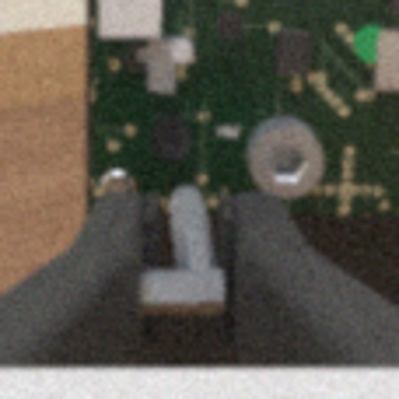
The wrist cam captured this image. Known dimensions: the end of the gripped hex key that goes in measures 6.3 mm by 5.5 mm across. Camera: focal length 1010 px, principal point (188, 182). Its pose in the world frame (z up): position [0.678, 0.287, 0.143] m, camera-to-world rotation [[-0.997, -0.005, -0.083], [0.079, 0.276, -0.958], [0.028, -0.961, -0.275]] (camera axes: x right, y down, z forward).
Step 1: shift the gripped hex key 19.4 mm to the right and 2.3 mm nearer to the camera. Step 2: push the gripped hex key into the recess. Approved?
No. Swing the gripped hex key's tail end 6.2 degrees nearer to the camera, pivoting on its tip. Then make that move, and slide it straight in.

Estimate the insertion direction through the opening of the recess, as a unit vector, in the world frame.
[-0.07, -1.00, 0.00]

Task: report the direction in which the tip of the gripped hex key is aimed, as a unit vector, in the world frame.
[-0.01, -1.00, 0.10]

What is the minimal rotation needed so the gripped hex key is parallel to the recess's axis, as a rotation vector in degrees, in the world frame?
[6, 0, -3]

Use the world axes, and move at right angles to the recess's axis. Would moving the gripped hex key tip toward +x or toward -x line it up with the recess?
-x

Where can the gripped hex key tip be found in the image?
(186, 200)

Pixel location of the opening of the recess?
(287, 162)

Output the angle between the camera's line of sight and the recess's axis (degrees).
16.1

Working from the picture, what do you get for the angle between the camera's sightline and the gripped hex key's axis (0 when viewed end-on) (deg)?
23.0

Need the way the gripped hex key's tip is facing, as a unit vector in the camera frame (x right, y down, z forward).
[-0.06, -0.37, 0.93]

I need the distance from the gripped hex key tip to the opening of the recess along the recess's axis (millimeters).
2.5

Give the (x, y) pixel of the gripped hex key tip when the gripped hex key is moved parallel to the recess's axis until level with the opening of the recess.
(186, 196)

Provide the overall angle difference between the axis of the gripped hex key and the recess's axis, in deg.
6.4
